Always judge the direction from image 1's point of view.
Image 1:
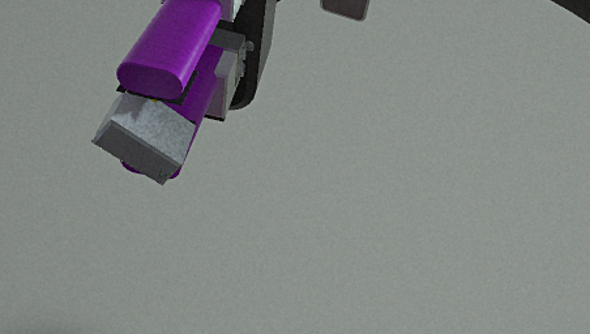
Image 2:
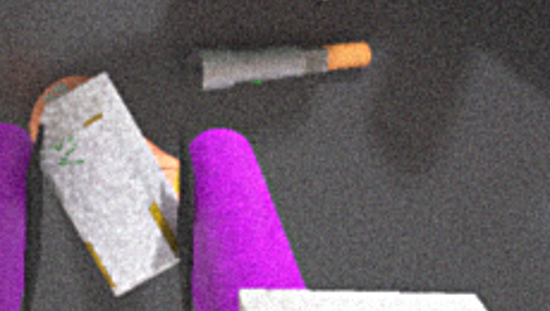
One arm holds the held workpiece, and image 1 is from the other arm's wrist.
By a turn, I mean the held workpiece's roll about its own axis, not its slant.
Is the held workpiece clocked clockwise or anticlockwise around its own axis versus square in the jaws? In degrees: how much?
clockwise, 31.3°

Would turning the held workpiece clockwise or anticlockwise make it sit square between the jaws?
anticlockwise
